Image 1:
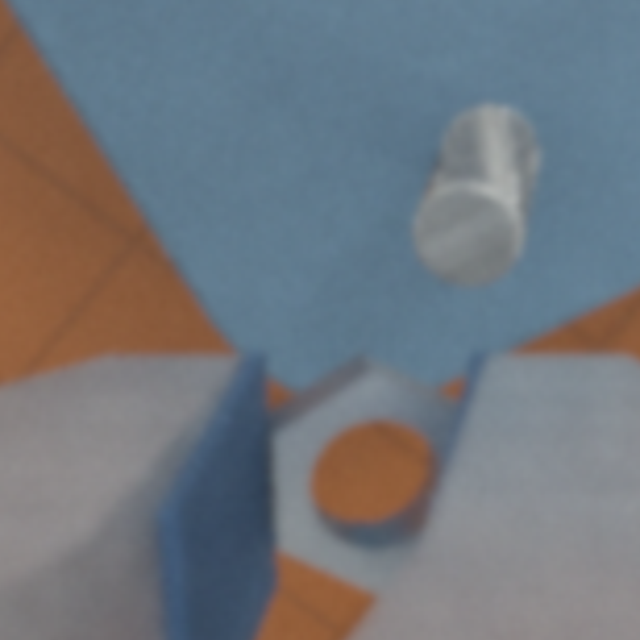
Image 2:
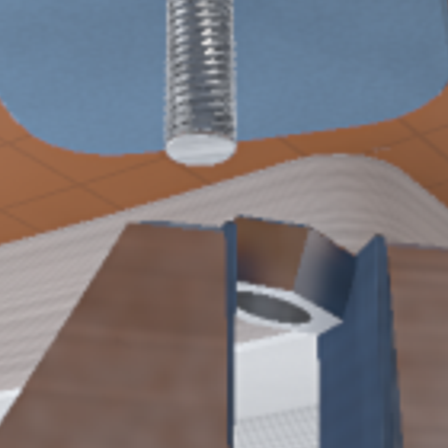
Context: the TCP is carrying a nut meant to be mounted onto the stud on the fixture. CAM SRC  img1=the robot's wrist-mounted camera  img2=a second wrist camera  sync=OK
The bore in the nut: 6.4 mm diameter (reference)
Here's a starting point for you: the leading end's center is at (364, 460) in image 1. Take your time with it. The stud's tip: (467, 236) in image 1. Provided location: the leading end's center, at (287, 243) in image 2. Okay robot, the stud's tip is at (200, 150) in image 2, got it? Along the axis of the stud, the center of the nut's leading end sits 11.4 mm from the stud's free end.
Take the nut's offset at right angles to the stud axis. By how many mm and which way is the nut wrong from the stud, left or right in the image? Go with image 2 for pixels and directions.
6.6 mm right

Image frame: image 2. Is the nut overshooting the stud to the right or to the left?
right

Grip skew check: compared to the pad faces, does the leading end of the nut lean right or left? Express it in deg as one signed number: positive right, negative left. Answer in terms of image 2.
+14

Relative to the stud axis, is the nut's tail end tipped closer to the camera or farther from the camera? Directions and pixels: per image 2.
Farther

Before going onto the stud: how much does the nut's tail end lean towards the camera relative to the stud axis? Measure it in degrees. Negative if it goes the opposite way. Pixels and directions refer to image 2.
-5

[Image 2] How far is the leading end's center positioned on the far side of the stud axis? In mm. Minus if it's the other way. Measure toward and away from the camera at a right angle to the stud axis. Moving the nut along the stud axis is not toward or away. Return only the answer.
-6.5

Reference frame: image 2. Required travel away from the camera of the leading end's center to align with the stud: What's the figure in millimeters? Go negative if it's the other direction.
+6.5

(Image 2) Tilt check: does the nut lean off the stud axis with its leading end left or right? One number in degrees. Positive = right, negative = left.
+17

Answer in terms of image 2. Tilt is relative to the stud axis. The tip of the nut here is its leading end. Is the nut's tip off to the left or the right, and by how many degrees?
The right, 17°
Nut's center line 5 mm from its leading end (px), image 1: (377, 484)
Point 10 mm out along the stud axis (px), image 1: (450, 297)
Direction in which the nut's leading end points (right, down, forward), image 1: [-0.25, -0.17, 0.95]
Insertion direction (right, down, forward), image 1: [0.00, -0.33, 0.94]
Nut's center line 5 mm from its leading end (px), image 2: (268, 306)
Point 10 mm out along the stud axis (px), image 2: (200, 262)
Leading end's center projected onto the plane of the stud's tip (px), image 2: (282, 109)
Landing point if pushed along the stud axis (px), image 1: (391, 377)

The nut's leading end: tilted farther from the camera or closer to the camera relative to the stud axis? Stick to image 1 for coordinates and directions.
Farther

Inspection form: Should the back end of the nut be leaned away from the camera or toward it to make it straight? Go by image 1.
The back end should be leaned 13° away from the camera.
